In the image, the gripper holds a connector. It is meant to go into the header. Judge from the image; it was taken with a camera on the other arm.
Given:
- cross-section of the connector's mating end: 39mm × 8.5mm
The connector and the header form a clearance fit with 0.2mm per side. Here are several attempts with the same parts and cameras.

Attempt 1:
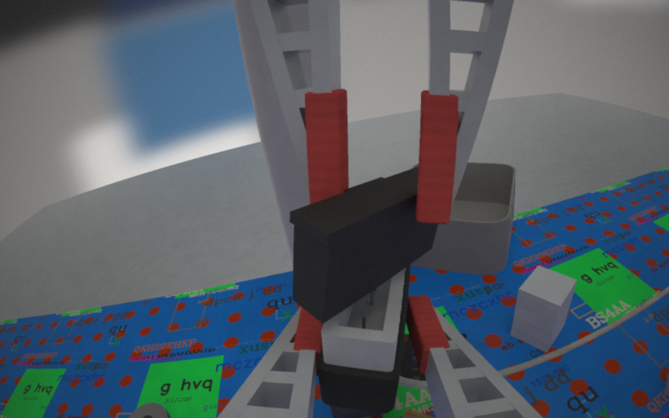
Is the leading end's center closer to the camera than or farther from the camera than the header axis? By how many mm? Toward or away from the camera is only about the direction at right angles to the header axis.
4.6 mm closer

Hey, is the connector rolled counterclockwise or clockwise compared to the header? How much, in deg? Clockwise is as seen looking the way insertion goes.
31° clockwise

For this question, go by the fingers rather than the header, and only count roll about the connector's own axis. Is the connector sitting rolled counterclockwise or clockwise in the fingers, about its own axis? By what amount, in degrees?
31° clockwise

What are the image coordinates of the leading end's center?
[372, 272]

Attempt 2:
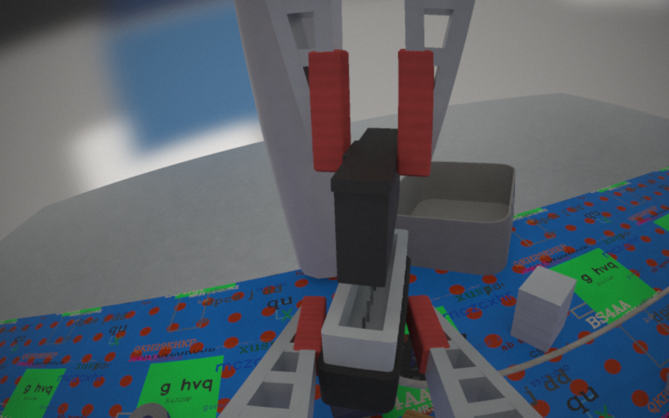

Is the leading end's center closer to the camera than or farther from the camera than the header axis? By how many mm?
0.0 mm

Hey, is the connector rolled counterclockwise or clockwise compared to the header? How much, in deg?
0°

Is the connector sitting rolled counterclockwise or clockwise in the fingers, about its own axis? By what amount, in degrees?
0°

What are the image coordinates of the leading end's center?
[375, 233]

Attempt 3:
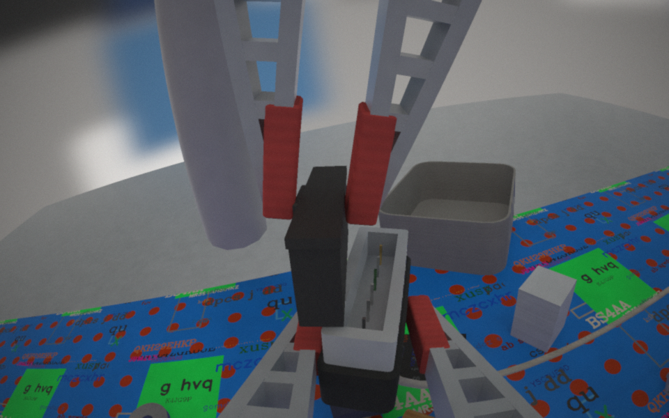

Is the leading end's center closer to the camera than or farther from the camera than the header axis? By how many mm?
0.7 mm closer

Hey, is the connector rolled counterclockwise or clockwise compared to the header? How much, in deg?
10° counterclockwise

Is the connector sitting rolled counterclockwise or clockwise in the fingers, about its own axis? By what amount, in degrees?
6° clockwise

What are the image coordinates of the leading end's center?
[328, 271]

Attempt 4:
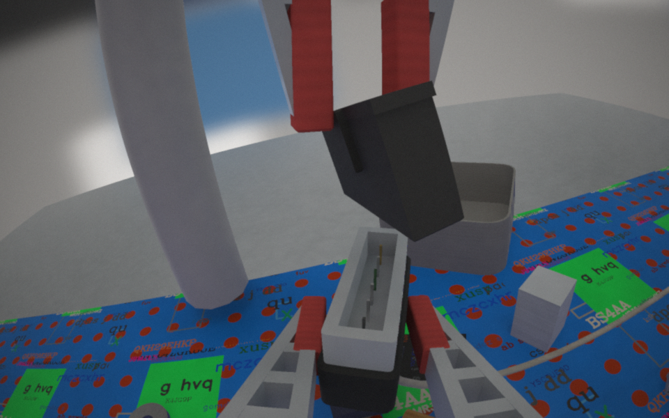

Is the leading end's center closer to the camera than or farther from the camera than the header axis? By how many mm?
7.6 mm closer

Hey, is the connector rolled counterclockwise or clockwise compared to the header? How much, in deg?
28° counterclockwise

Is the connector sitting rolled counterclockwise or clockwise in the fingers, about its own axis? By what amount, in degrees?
0°

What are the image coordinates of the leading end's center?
[389, 204]

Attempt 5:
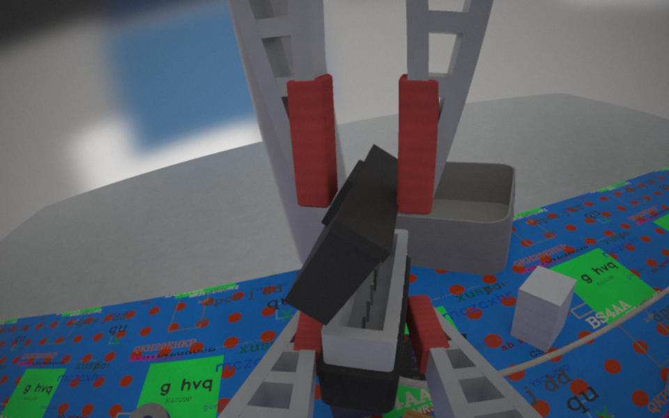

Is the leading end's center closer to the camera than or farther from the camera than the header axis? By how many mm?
4.5 mm closer

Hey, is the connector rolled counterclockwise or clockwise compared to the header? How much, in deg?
0°

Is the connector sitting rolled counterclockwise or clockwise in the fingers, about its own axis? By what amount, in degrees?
0°

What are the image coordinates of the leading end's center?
[331, 254]

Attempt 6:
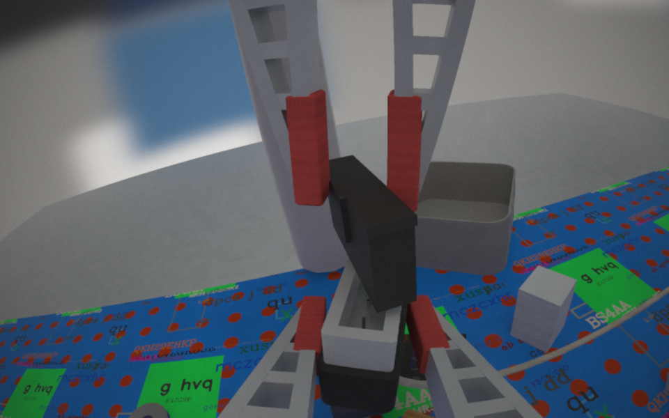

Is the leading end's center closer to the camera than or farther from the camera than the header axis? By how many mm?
2.5 mm farther

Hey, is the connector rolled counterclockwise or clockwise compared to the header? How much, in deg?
26° counterclockwise

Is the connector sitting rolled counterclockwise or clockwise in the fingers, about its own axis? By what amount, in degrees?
26° counterclockwise

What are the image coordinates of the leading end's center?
[367, 258]

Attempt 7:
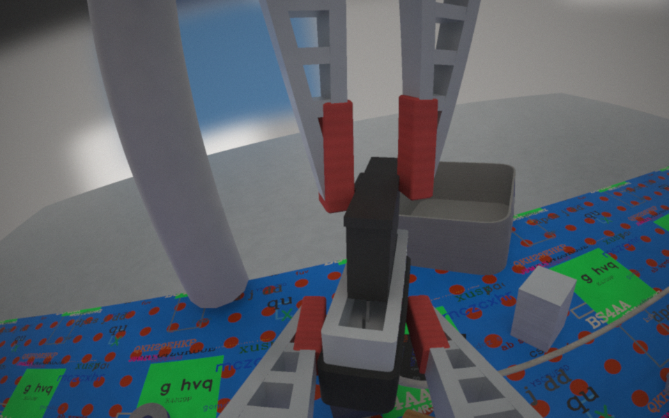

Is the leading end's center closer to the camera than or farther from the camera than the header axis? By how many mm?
8.0 mm farther

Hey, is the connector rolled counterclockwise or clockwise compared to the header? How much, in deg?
0°

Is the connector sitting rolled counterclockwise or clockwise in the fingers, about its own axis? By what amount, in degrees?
29° clockwise

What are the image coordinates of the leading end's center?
[377, 253]

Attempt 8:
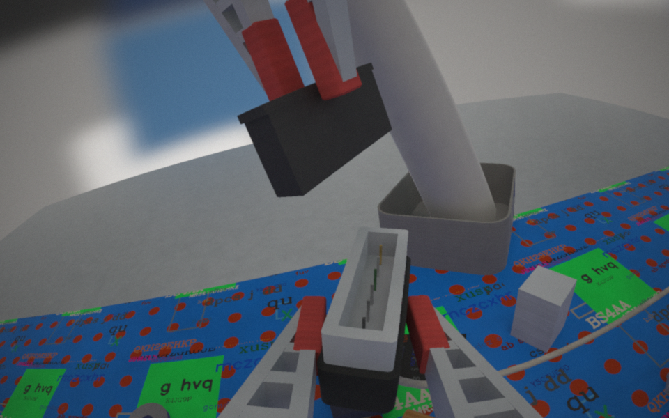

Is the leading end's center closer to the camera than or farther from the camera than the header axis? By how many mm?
14.0 mm farther

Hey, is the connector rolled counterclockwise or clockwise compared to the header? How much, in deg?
25° clockwise

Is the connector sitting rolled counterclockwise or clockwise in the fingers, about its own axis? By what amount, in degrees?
0°

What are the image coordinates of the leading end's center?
[342, 159]
